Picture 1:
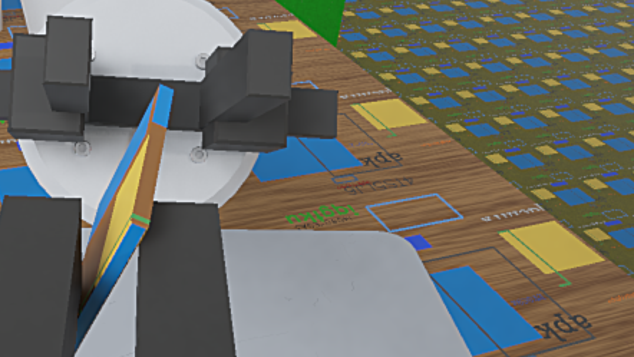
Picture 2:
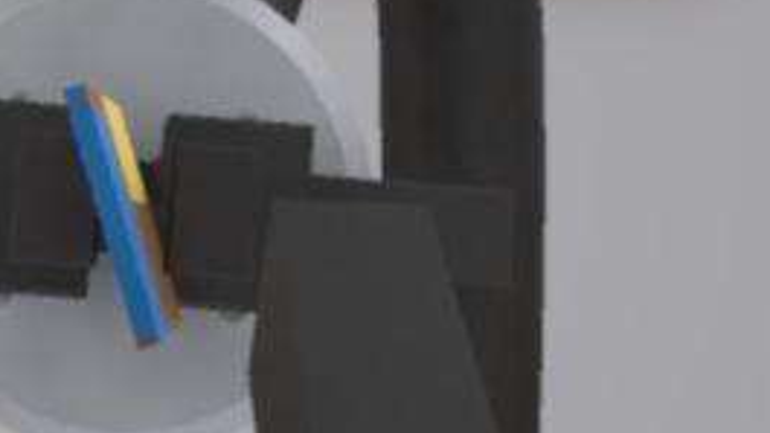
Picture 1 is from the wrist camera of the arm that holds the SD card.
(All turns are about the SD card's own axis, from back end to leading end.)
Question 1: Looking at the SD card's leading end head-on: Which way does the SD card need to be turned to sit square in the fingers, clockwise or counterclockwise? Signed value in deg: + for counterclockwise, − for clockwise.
-21.1
